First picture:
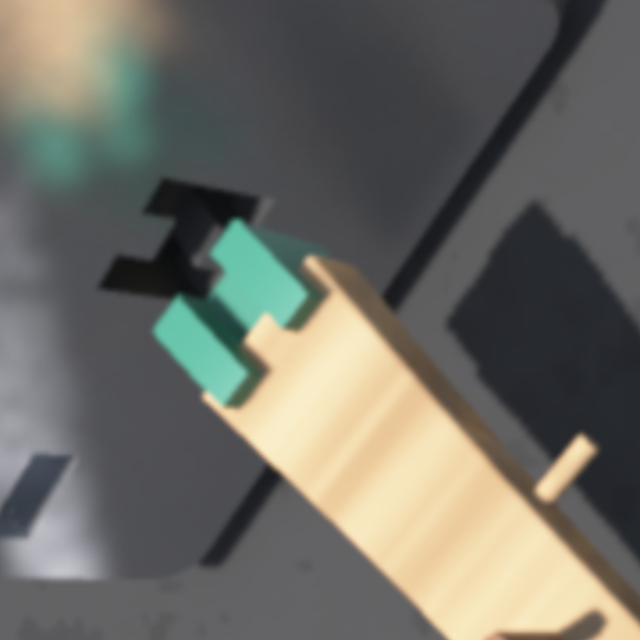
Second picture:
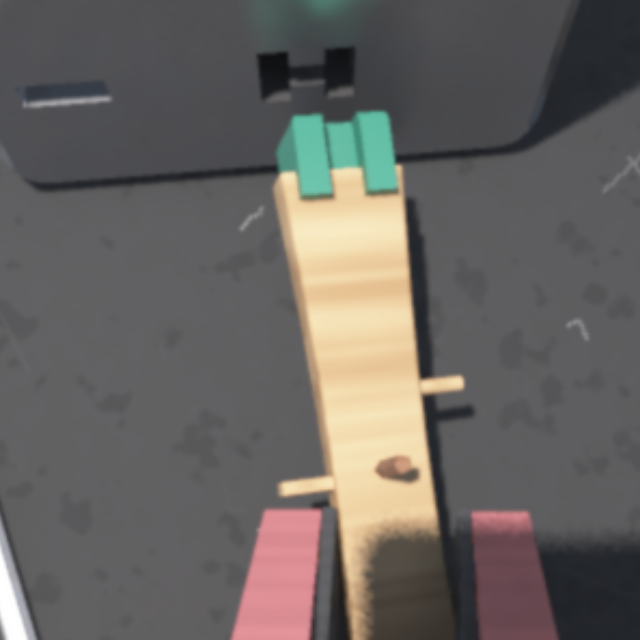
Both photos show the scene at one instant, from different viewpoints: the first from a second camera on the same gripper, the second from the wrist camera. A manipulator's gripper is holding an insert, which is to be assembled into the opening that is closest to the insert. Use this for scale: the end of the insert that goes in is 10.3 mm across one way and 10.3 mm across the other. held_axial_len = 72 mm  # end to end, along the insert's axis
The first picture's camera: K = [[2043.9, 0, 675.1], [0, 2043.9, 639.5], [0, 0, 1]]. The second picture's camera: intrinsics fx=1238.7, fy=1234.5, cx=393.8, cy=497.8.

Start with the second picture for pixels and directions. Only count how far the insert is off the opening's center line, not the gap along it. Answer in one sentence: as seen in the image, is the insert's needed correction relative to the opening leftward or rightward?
Its needed correction is leftward.

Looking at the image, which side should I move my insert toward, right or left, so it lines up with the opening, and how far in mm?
Left, 1.8 mm

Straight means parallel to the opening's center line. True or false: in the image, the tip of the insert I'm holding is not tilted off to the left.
False

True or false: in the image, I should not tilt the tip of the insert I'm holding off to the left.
True

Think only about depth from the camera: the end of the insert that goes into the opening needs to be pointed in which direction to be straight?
Away from the camera

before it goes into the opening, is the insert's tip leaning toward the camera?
yes

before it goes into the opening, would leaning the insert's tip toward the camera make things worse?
yes
